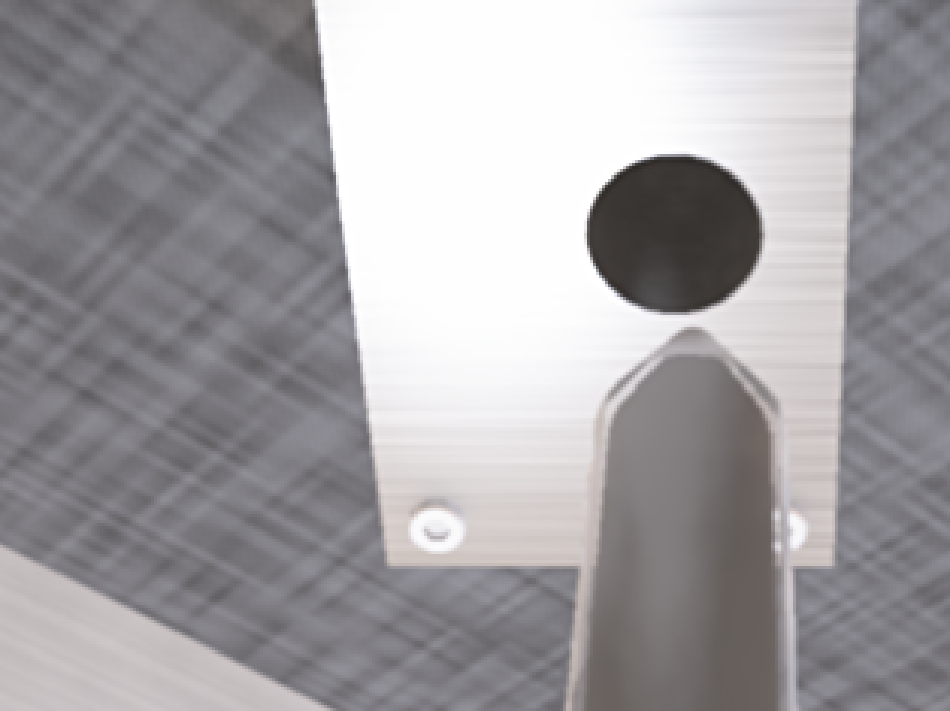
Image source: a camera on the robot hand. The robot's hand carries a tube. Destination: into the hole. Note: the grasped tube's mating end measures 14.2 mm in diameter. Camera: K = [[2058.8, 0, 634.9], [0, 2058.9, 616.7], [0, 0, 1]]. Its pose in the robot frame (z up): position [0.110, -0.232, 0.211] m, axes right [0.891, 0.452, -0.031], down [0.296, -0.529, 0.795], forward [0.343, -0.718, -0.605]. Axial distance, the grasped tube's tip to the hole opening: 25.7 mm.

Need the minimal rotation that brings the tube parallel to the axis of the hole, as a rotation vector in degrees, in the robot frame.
[0, 0, 0]
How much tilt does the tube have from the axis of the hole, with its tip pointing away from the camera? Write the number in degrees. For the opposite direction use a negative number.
0
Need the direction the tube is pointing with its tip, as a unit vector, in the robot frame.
[0.12, -0.21, -0.97]
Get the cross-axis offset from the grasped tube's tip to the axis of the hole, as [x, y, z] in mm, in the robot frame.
[0.1, -4.7, 1.0]
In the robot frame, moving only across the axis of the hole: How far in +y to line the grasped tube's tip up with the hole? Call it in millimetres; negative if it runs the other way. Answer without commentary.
-4.7
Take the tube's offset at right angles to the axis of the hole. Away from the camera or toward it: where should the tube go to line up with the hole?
Away from it
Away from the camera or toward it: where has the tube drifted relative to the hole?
Toward it
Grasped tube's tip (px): (692, 345)
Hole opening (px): (673, 235)
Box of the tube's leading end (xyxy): [670, 325, 715, 365]
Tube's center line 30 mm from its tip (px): (685, 582)
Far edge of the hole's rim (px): (670, 314)
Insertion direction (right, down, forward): [0.04, -0.63, 0.78]
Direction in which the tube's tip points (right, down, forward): [0.04, -0.63, 0.78]
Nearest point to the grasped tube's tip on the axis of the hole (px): (665, 392)
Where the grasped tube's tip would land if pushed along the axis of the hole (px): (697, 191)
